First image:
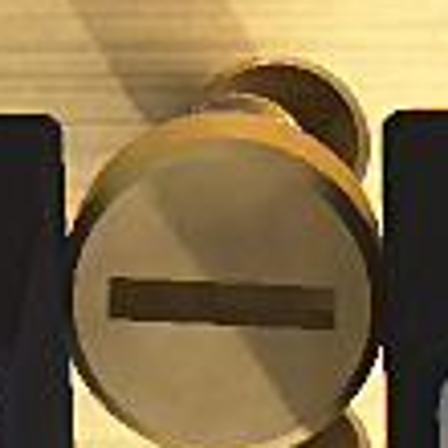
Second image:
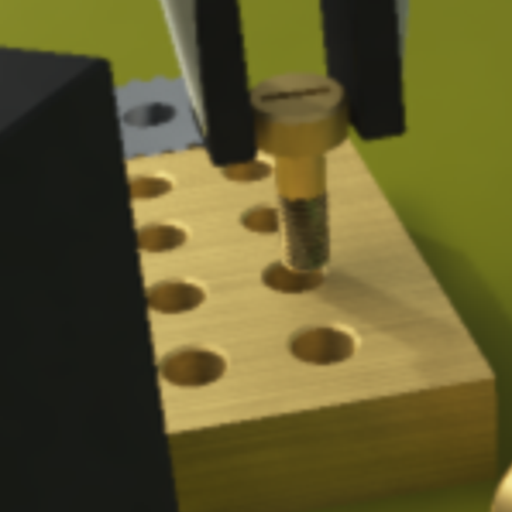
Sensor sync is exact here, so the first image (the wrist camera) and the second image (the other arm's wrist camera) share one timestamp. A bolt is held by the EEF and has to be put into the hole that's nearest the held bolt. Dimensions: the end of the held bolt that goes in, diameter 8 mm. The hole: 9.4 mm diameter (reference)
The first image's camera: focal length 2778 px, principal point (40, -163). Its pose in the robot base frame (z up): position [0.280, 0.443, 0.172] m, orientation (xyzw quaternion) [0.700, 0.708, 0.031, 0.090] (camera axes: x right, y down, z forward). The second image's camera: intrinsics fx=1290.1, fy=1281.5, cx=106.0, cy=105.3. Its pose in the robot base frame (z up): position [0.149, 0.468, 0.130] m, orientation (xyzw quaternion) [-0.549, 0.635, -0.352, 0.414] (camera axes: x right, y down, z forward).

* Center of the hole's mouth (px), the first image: (276, 145)
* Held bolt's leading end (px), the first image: (240, 160)
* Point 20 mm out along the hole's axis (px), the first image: (276, 257)
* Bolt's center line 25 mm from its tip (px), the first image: (225, 275)
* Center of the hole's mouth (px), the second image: (294, 274)
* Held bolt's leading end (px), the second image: (305, 258)
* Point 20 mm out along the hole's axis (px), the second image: (283, 164)
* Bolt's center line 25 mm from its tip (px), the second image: (297, 122)
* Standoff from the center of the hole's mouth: 3 mm
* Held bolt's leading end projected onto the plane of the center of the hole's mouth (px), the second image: (306, 272)
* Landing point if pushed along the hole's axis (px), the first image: (241, 147)
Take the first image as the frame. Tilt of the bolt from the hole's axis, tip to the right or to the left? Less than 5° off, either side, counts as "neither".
neither
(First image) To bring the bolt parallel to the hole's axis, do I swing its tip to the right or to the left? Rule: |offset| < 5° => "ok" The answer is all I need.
ok
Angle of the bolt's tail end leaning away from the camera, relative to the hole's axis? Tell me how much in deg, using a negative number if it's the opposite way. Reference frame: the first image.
-4
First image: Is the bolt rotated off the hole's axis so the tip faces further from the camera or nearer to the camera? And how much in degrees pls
Further, 4°
